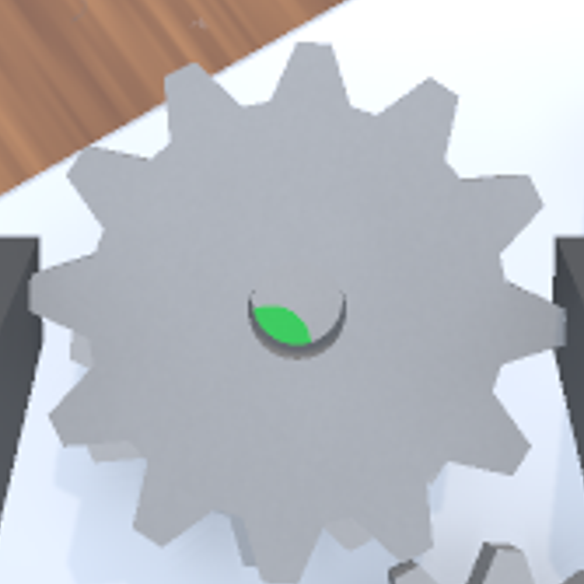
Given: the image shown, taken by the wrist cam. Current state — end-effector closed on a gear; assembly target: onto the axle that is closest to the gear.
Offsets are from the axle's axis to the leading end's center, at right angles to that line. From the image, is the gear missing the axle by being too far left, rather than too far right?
No
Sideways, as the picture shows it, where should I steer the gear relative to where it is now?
Further left
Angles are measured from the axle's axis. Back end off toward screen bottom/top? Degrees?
Toward screen bottom, 8°
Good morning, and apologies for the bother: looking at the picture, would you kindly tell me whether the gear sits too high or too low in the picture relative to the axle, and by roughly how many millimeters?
Too high, by 4 mm
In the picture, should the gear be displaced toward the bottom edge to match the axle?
Yes
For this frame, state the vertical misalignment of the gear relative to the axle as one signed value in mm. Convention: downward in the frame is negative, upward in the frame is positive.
+4 mm
